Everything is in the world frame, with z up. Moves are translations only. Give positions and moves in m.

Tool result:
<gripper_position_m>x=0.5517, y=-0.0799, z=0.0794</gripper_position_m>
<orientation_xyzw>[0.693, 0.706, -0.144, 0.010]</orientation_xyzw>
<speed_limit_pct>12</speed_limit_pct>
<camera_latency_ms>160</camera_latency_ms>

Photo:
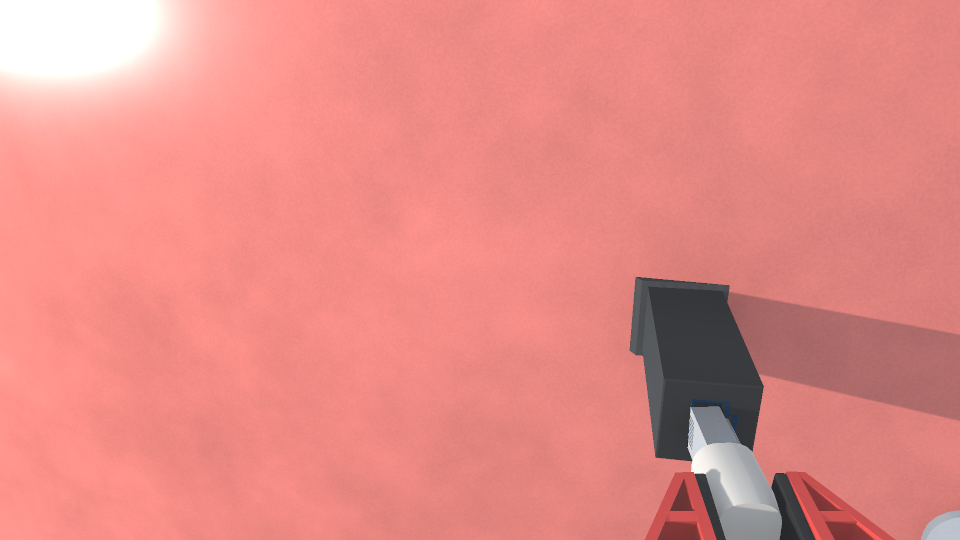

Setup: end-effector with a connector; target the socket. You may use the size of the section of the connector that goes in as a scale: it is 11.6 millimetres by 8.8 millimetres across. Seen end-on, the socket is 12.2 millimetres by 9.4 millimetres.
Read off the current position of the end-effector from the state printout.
x=0.5517, y=-0.0799, z=0.0794
